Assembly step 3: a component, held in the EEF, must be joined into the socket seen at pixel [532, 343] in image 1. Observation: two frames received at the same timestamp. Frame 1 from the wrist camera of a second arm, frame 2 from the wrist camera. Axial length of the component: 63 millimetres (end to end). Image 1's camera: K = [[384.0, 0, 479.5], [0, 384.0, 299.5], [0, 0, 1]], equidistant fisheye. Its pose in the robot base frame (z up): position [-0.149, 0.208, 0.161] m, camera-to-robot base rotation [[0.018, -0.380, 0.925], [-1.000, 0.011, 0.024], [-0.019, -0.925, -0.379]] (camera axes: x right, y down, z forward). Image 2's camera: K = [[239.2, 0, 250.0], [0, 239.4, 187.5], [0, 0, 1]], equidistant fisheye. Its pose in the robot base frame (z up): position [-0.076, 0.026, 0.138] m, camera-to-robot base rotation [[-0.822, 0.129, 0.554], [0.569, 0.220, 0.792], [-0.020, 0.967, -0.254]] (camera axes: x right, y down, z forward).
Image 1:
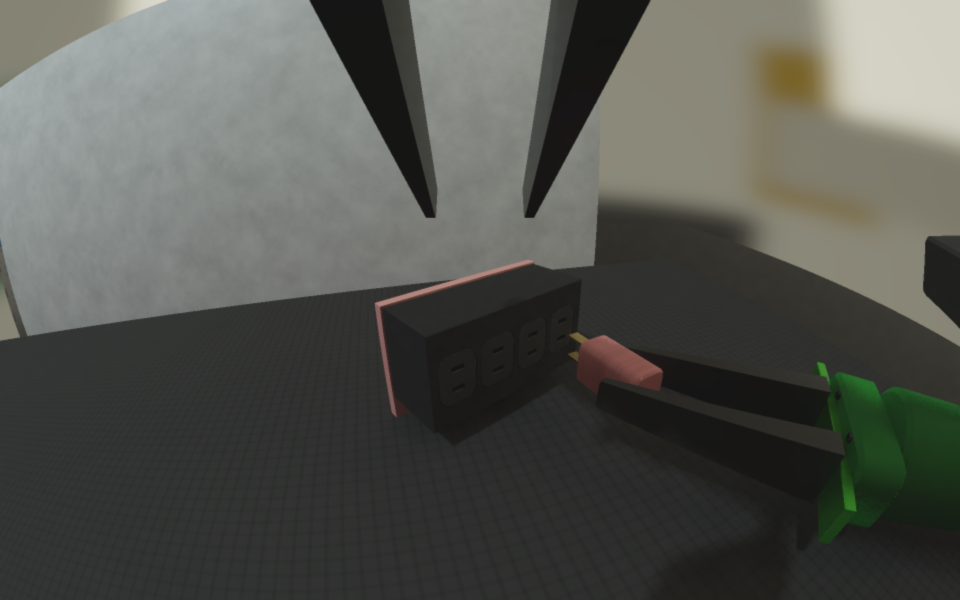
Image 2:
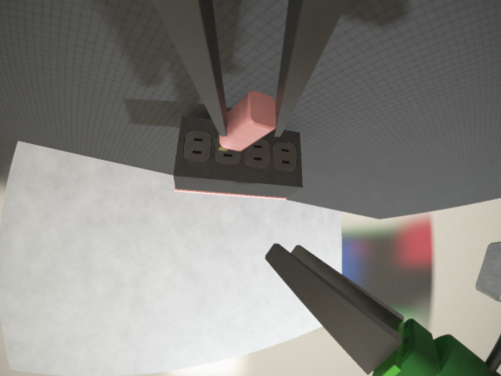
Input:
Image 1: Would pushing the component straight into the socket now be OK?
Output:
No. Tilt the component's tail end 8° up in the image and 14° away from the camera, pivoting on its leading end. Move the component 9.8 mm down in the image and 3.9 mm towards the camera. Then push it straight in.
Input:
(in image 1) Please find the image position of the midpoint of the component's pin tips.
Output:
[572, 344]
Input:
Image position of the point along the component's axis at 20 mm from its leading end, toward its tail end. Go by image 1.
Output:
[593, 358]
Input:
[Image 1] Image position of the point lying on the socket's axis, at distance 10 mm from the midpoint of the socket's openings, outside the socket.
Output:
[544, 349]
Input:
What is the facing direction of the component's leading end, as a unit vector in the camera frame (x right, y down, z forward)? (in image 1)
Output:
[-0.41, -0.32, 0.86]
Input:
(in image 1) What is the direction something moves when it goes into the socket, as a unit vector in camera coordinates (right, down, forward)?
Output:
[-0.64, -0.28, 0.72]
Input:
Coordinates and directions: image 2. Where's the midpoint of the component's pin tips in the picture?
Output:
[222, 142]
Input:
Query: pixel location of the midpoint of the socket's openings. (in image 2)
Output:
[228, 148]
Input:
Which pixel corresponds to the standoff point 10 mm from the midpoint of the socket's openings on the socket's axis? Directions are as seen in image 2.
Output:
[230, 144]
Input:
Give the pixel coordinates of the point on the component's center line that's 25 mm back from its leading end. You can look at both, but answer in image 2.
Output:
[235, 131]
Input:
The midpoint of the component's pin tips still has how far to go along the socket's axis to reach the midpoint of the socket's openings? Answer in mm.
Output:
23.6 mm
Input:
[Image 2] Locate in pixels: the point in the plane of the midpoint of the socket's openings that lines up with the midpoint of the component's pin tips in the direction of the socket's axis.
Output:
[218, 153]
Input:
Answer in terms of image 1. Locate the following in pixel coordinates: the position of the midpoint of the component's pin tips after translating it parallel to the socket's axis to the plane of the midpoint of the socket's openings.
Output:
[542, 331]
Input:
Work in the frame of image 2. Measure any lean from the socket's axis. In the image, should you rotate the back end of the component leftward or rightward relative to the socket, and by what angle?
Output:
Leftward, 16°
